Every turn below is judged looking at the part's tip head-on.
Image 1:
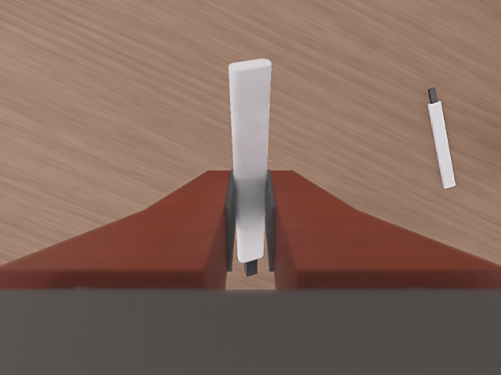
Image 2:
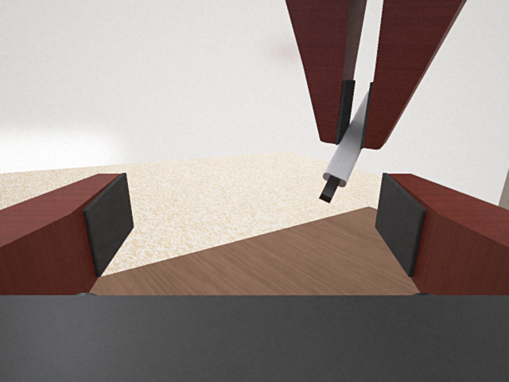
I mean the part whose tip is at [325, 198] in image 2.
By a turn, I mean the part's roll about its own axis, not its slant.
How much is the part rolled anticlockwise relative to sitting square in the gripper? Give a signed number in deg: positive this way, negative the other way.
-19
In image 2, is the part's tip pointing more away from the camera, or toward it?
Toward
